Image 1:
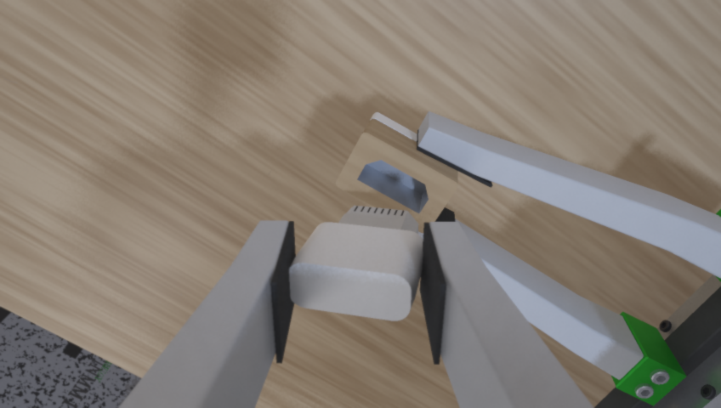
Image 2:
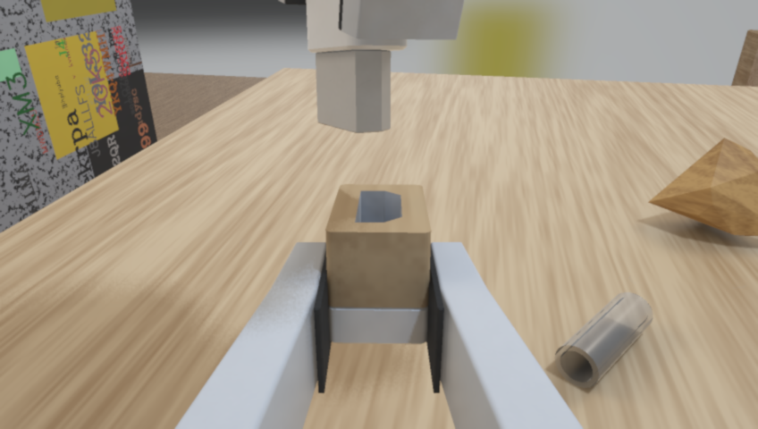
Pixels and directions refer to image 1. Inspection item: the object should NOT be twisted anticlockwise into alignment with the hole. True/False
True

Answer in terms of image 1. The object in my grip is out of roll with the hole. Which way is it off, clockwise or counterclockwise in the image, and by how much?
Counterclockwise, by 27°.

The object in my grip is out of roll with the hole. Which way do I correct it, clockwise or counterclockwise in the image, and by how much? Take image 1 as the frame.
Clockwise, by 27°.

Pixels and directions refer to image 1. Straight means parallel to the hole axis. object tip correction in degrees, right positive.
-4

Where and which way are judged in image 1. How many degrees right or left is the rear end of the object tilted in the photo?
4° left.

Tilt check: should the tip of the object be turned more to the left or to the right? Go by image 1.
left

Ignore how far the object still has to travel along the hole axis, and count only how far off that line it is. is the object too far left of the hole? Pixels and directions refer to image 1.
yes

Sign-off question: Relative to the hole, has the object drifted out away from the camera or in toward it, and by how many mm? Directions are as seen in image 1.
Out away from the camera, 5.0 mm
